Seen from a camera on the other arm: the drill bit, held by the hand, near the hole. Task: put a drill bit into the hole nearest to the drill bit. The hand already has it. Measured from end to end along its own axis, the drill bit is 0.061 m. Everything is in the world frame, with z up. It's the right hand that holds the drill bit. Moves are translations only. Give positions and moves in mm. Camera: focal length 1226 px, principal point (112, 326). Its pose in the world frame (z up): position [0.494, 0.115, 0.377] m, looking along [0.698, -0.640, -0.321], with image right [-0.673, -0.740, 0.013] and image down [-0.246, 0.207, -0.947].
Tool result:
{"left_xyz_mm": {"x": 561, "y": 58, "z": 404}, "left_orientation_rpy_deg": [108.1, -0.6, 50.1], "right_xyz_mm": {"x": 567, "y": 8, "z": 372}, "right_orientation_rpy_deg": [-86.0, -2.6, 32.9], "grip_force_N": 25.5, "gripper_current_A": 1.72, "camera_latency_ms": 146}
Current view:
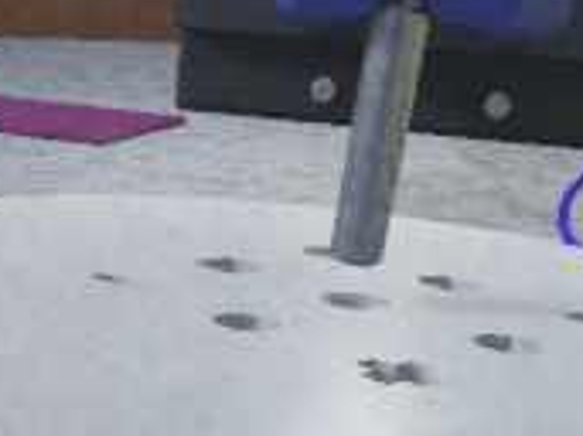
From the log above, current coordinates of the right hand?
{"x": 567, "y": 8, "z": 372}
